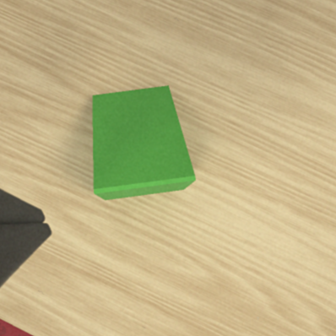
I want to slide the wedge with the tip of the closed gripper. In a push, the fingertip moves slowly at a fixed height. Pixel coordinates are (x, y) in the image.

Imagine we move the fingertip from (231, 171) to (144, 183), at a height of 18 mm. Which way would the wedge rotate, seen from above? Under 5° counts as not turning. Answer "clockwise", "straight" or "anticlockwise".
clockwise
